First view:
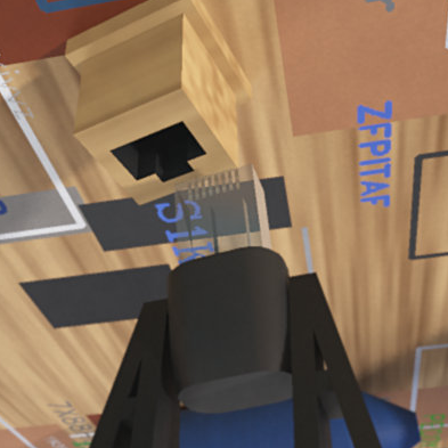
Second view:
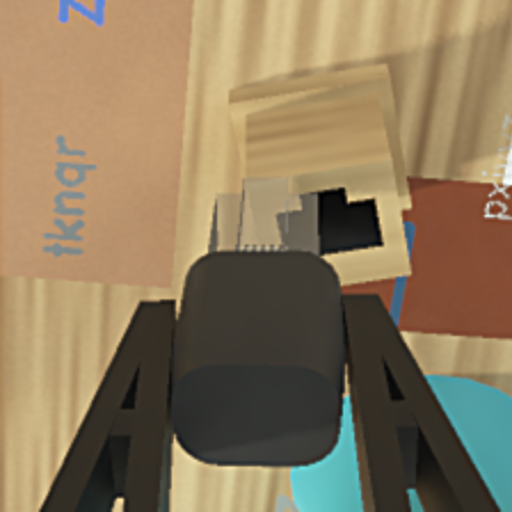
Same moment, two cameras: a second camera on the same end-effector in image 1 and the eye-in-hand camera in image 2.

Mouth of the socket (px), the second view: (330,229)
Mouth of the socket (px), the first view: (158,152)

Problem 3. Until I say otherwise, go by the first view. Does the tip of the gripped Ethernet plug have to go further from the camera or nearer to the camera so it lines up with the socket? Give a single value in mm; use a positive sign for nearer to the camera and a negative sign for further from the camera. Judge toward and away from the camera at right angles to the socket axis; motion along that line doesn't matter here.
2.2

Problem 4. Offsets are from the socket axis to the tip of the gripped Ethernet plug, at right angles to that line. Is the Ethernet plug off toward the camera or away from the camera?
away from the camera
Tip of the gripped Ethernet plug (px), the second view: (267,217)
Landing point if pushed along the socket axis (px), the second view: (266,195)

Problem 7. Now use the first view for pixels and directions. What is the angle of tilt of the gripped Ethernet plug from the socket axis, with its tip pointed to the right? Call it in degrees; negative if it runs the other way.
-3.8
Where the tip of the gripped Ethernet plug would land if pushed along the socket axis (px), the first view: (218,164)
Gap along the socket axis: 4.4 mm

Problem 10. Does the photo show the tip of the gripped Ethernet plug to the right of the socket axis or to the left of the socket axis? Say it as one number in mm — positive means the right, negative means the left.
8.9

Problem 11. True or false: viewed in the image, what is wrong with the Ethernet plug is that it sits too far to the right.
True
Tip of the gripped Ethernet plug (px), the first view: (219,186)
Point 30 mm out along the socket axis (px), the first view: (150,330)

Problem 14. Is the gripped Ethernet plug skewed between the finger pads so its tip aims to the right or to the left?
Left
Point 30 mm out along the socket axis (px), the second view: (351,423)

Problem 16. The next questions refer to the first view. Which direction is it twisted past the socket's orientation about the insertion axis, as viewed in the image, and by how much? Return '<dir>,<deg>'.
clockwise,9.4

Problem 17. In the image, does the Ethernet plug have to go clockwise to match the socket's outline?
No.
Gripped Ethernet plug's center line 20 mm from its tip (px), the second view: (260,327)

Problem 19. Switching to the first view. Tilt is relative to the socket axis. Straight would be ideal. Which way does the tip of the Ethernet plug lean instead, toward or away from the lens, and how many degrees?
Toward the lens, 3.3°

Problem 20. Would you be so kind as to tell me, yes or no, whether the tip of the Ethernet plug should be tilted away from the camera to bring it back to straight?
Yes

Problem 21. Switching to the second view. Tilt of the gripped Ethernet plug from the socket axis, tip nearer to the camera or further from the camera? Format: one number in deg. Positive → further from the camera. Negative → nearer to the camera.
4.5
